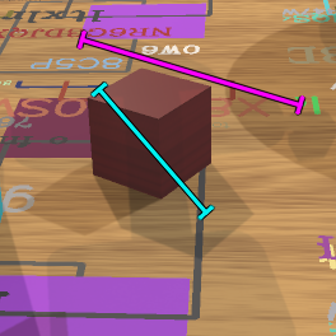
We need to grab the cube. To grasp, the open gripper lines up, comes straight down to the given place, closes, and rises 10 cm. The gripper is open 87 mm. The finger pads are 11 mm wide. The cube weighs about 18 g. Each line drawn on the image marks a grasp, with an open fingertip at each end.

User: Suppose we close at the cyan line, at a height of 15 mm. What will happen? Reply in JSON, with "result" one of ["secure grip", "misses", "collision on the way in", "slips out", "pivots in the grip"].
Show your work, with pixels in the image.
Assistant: Open fingertips: (99, 89) and (205, 212)
Way in: clear.
The fingers overlap it by 12 mm from their tips.
Width at the pads: 32 mm
Once gripped, the pads press on it about 15° from head-on.
Weight: about 18 g
Center of mass: (151, 131), 6 mm horizontally from the middle of where it's gripped
The pads can hold that.
Answer: {"result": "secure grip"}
